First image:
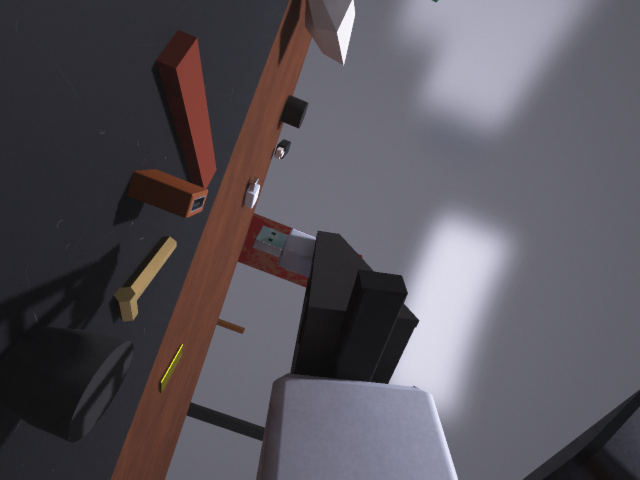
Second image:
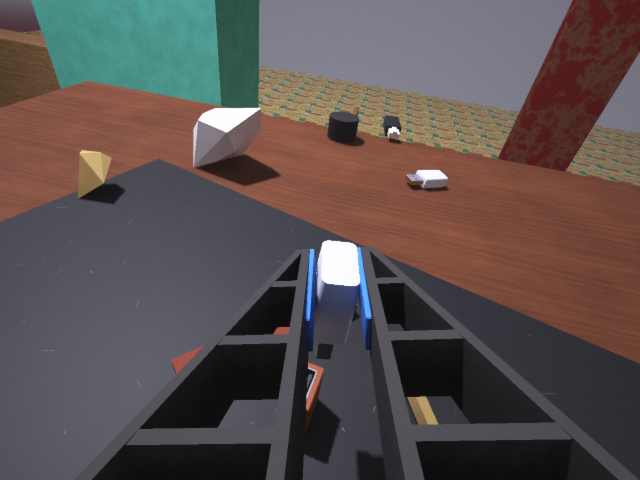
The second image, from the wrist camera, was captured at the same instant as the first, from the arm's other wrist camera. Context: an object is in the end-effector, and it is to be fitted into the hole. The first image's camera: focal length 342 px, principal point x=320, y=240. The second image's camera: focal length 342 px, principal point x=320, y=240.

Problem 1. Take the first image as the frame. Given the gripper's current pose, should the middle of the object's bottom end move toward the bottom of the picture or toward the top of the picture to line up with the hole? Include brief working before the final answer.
Tip at x=257, y=236, hole at x=198, y=203
Gap along the axis ≈ 27.5 mm
Pushed straight in, it lands at x=195, y=211
Its miss has a component of 8.6 px toward the bottom of the picture
Scale that way ≈ 2.41 px/mm
Offset = 8.6 / 2.41 = 3.6 mm
=> Up
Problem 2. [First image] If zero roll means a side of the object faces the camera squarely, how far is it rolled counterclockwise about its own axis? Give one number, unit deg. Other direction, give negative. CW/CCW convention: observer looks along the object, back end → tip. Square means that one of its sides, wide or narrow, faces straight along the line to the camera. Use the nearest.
+34
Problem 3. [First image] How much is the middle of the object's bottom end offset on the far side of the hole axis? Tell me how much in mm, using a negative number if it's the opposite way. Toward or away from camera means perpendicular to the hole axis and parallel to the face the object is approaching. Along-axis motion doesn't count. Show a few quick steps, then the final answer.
The first image: tip at x=257, y=236, hole at x=198, y=203
The second image: tip at x=323, y=342, hole at x=304, y=383
Let g be the gap along the axis, d the offset away from the first image's camera, and s the offset downward in the first image
s ≈ 3.6 mm
In the first image it looks 26.8 mm out along the axis: 0.96 g + 0.28 d = 26.8
In the second image it looks 12.8 mm out along the axis: 0.48 g + 0.77 d - 0.41 s = 12.8
Solving: g = 27.5 mm, d = 1.4 mm
=> +1.4
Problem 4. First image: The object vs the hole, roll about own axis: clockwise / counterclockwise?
Counterclockwise
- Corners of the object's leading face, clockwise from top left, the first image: x=263, y=225, x=260, y=233, x=252, y=247, x=255, y=239
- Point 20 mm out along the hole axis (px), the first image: x=243, y=221
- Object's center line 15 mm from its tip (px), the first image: x=291, y=248
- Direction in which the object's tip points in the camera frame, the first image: [-0.93, -0.36, -0.07]
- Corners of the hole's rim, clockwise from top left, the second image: x=304, y=367, x=315, y=371, x=304, y=400, x=292, y=395
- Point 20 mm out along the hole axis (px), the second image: x=309, y=352
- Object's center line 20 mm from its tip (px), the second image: x=331, y=301
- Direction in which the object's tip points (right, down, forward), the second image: [-0.12, 0.78, 0.62]
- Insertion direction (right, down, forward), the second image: [-0.12, 0.78, 0.62]
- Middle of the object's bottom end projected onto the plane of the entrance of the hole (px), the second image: x=314, y=386
